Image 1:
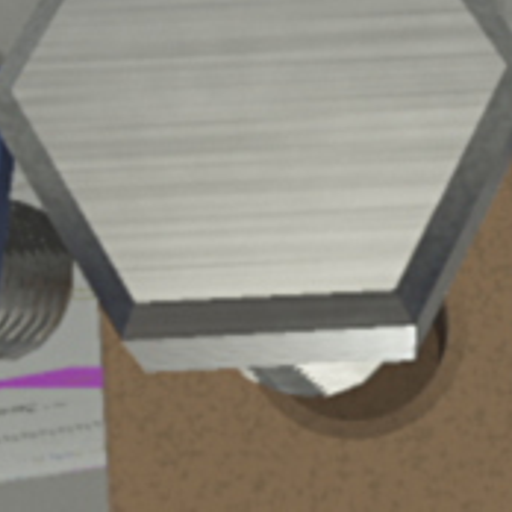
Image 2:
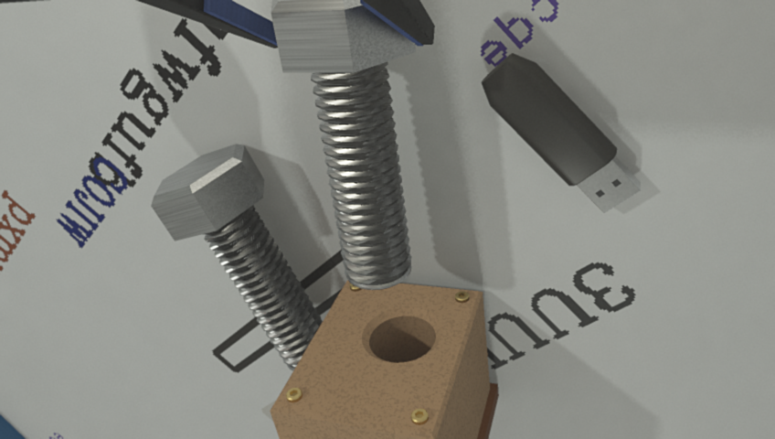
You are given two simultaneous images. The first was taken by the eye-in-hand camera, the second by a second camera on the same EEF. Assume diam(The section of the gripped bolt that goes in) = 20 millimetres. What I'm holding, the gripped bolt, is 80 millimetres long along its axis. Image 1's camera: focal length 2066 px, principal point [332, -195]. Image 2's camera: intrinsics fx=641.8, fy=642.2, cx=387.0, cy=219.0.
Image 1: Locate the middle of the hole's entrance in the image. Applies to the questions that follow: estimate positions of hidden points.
[353, 321]
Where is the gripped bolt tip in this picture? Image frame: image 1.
[308, 296]
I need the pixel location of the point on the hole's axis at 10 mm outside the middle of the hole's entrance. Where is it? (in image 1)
[351, 311]
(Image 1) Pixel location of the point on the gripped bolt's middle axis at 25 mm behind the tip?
[297, 246]
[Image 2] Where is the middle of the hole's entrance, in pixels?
[401, 333]
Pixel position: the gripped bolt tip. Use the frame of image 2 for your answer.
[379, 271]
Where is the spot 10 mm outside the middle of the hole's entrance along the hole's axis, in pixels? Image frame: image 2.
[397, 308]
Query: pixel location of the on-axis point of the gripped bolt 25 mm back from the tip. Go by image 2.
[367, 195]
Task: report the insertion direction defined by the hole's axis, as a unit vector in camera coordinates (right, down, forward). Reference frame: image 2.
[0.14, 0.84, 0.53]
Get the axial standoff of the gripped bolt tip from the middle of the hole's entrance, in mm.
23
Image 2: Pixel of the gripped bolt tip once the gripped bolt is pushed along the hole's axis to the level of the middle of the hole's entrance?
[389, 331]
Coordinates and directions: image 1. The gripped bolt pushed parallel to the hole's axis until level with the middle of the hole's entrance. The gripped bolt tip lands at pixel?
[316, 320]
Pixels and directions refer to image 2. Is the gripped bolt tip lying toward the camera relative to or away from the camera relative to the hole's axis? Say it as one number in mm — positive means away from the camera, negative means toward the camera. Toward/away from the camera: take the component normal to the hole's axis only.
+2
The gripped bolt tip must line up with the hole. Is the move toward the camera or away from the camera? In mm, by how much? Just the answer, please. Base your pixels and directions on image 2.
2 mm toward
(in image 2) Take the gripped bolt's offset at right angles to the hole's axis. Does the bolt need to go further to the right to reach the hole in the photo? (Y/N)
Y
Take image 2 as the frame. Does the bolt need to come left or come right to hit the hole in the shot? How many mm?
Right, 3 mm
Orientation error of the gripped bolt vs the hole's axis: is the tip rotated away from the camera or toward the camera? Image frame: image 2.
toward
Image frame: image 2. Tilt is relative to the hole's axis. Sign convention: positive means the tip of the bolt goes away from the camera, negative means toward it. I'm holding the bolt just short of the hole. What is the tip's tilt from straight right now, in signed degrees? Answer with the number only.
-3
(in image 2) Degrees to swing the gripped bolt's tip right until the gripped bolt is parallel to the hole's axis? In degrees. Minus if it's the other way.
+1
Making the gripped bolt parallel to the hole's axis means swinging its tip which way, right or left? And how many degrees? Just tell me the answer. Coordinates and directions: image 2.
1° right
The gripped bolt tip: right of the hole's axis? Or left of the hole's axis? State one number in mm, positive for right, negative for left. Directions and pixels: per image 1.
-4
